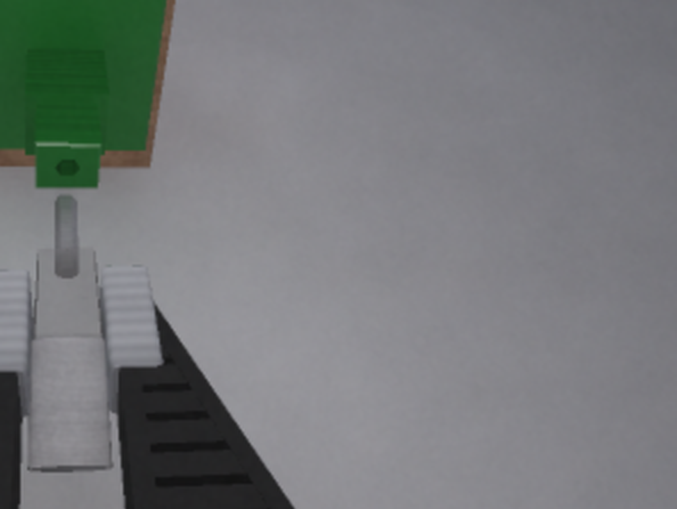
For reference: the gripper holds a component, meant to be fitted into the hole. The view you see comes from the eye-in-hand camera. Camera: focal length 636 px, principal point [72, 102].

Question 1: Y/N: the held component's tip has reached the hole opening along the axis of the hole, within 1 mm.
No

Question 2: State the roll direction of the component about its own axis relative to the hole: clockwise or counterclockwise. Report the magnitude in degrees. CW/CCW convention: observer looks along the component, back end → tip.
Can't tell exactly from this view: somewhere between 5.0° clockwise and 28.0° counterclockwise. I'd look again from closer, or from another side.

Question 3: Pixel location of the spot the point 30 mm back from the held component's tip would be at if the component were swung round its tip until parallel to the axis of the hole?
[70, 368]

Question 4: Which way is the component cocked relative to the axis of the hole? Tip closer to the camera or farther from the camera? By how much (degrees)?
Closer, 10.9°

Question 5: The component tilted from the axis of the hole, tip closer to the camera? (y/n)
Yes

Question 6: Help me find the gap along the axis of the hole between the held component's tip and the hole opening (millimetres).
4.8 mm

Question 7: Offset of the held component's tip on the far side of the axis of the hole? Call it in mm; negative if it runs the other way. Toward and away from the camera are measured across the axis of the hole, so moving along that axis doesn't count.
2.9

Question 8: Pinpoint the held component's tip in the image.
[65, 200]

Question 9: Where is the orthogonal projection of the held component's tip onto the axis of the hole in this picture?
[68, 188]

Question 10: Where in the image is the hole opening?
[67, 168]
